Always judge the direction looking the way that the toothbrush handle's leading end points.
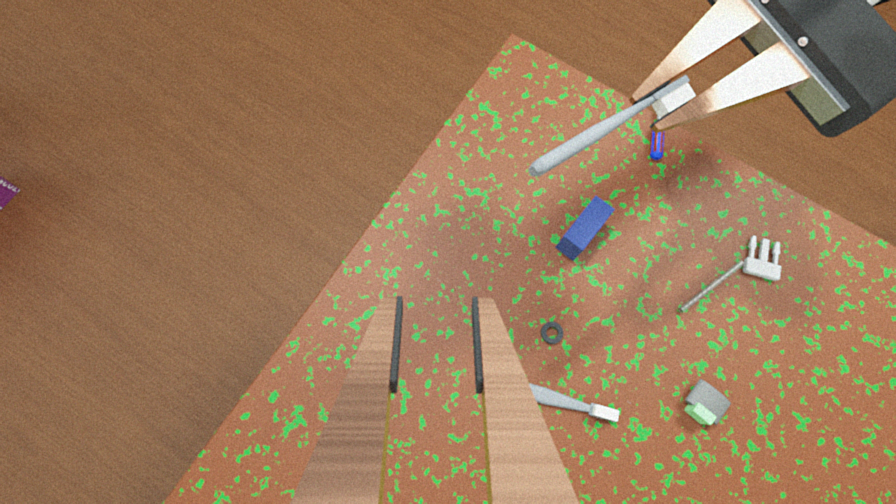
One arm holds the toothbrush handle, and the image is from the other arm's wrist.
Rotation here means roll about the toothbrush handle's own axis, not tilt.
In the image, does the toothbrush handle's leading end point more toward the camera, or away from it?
Toward
